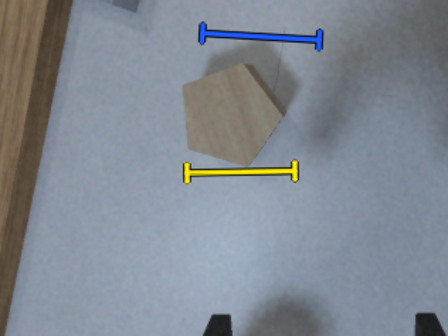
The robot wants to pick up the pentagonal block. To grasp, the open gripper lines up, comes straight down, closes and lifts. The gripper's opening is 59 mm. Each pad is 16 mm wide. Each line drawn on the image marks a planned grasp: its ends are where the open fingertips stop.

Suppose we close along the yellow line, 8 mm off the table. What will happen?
A finger catches its edge, and pushes it aside.
